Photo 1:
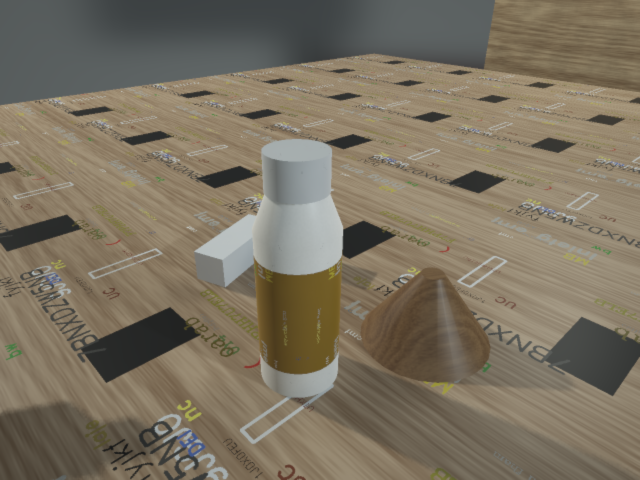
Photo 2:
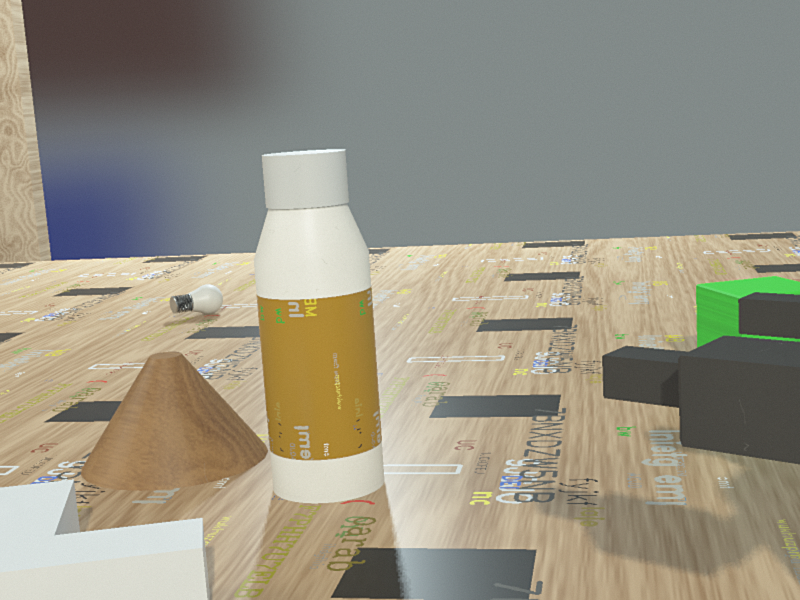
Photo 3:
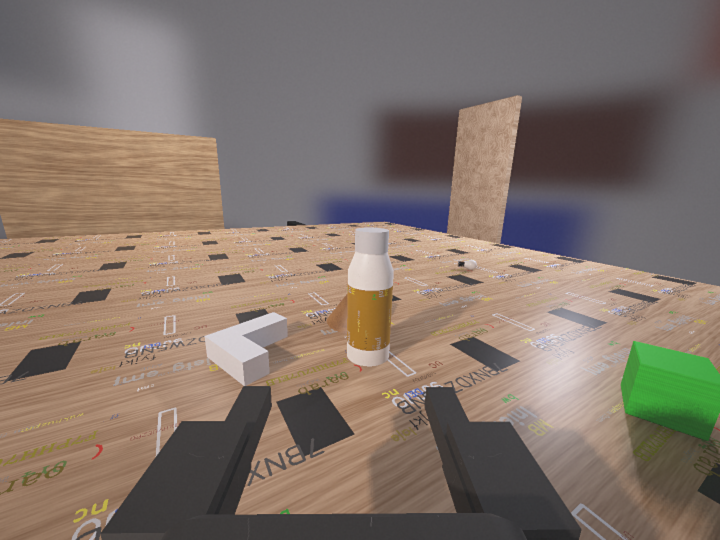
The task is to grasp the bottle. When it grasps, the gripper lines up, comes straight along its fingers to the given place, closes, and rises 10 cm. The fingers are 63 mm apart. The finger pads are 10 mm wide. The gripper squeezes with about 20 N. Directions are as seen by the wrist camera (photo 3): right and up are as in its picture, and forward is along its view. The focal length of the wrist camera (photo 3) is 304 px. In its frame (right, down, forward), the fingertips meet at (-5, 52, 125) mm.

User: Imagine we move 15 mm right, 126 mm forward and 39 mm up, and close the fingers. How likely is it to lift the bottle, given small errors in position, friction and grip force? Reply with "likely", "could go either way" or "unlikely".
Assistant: unlikely

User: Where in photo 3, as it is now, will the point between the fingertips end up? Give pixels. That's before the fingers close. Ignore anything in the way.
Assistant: (372, 285)

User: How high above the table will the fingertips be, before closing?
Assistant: 72 mm
